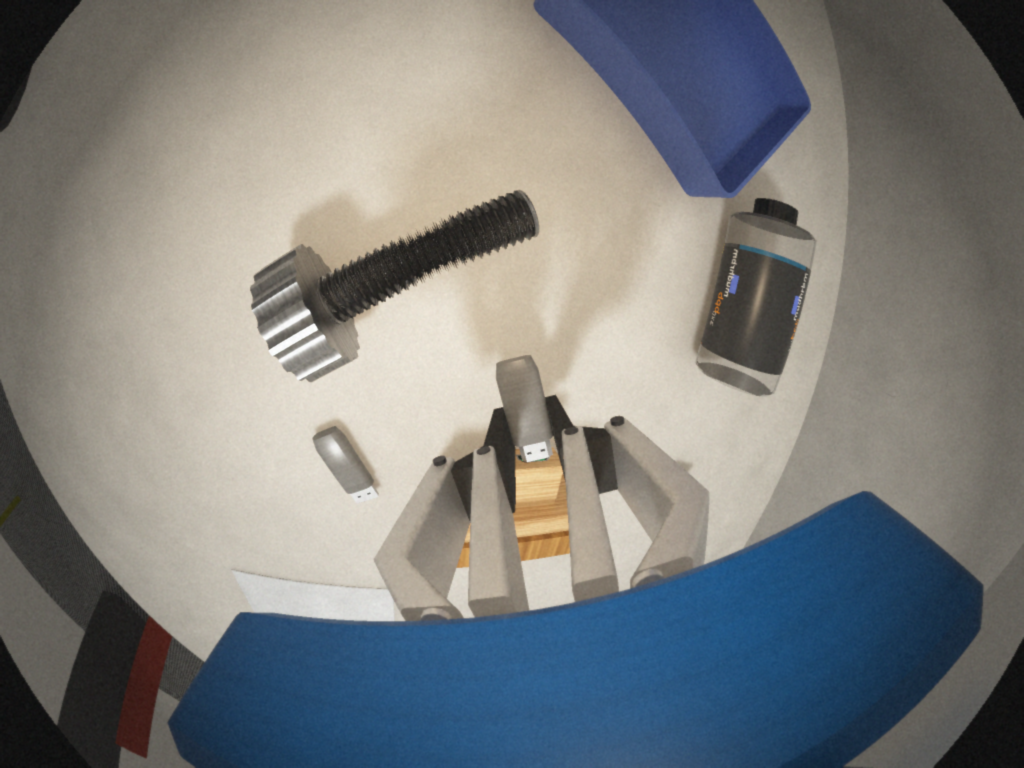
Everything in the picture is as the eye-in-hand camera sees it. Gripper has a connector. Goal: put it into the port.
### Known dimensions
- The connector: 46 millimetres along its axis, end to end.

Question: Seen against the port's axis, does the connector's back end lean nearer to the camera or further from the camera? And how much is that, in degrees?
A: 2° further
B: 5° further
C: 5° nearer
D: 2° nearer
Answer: B
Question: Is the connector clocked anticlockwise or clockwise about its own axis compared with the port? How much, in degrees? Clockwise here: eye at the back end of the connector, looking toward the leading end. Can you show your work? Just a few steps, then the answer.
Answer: Across its leading end, its midline runs from (522, 461) to (552, 454)
Matched to the port, that would run from (523, 462) to (552, 452)
So it's rolled about 14° clockwise
So: 14° clockwise
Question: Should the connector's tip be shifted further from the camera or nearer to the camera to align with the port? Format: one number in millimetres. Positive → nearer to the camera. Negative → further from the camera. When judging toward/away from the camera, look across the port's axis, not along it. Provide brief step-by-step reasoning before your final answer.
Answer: Leading end at (537, 457), port at (533, 457)
Gap along the axis ≈ 2.8 mm
Pushed straight in, it lands at (536, 462)
Its miss has a component of 4.2 px nearer to the camera
Scale that way ≈ 1.25 px/mm
Offset = 4.2 / 1.25 = 3.4 mm
So: -3.4
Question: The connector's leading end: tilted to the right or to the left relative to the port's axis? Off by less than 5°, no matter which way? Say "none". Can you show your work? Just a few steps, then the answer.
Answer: Leading end at (537, 457)
30 mm back along its center line: (522, 396)
If it were straight, that would be at (548, 398)
The difference has a component of 26.2 px to the left
At about 2.39 px/mm, that's 26.2 / 2.39 = 11.0 mm
Its back end leans asin(11.0 / 30) = 22° that way, so its leading end points to the right
So: Right
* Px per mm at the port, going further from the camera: 1.2
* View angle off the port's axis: 55°
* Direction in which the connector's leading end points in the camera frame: [0.24, 0.94, 0.25]
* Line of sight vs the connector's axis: 62°
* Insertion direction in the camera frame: [-0.12, 0.91, 0.39]
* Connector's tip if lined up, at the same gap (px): (534, 452)
